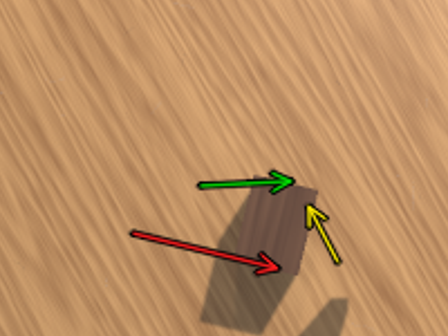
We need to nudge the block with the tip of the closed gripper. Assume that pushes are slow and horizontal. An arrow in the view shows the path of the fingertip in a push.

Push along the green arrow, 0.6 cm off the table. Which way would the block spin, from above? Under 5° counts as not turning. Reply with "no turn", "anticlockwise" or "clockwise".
clockwise
